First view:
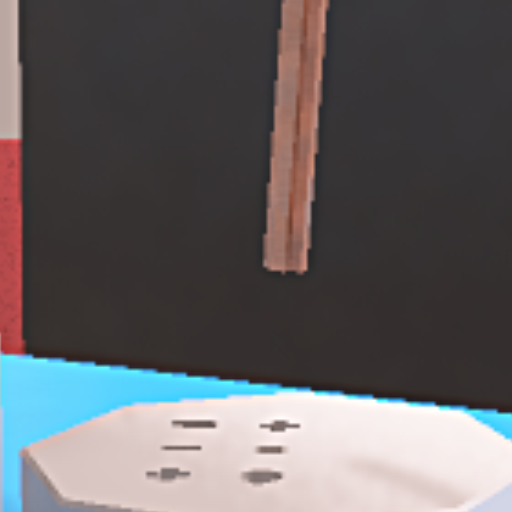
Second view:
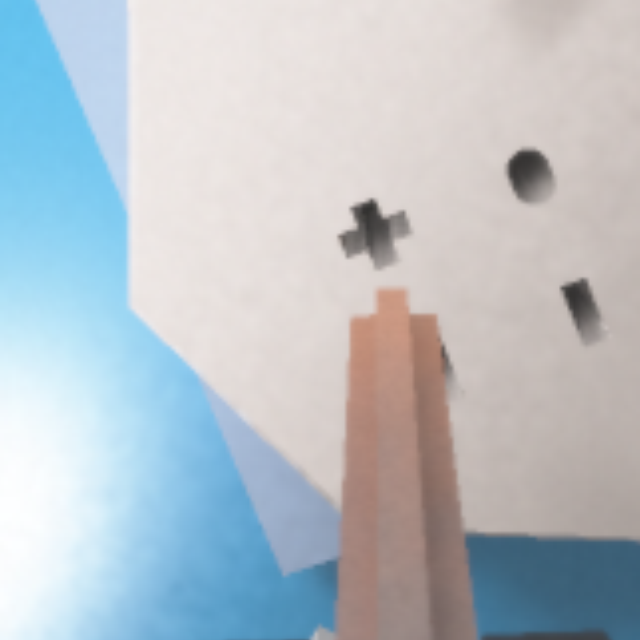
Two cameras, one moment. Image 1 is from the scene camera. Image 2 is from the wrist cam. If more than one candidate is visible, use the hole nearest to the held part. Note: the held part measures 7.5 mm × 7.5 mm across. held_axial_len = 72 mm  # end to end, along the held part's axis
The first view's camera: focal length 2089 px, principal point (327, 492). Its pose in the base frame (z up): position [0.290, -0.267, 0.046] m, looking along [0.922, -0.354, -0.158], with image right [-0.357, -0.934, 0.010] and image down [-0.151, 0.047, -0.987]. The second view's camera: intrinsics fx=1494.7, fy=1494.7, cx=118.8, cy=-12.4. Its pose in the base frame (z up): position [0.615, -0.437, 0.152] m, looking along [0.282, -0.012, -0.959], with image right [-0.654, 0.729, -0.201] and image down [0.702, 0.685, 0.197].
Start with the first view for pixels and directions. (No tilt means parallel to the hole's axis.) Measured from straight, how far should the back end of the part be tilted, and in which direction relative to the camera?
3°, toward the camera

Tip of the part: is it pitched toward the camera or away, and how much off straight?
Toward, 3°

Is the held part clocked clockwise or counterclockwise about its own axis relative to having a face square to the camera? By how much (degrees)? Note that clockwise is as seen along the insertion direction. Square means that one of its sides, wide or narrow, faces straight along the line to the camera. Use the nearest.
Unclear from this view: somewhere between 48 deg clockwise and 5 deg clockwise. I'd look again from closer, or from another side.

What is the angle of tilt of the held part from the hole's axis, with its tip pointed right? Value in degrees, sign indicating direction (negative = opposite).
-4

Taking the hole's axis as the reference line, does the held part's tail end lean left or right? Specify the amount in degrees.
right, 4 deg

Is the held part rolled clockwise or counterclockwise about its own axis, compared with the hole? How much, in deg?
clockwise, 18 deg

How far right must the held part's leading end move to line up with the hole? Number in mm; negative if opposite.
-1

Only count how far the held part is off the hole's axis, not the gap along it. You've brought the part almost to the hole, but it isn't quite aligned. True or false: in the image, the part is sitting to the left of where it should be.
False
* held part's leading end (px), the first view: (285, 269)
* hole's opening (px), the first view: (279, 425)
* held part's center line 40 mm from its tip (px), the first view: (301, 50)
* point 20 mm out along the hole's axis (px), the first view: (278, 322)
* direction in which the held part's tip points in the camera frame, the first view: [-0.08, 0.97, 0.23]
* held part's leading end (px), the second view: (394, 329)
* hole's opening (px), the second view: (375, 234)
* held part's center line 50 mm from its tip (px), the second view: (405, 620)
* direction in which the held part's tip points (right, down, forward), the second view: [0.17, -0.11, 0.98]
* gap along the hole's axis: 30 mm
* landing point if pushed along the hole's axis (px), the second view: (369, 225)
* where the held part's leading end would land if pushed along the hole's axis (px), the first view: (285, 425)
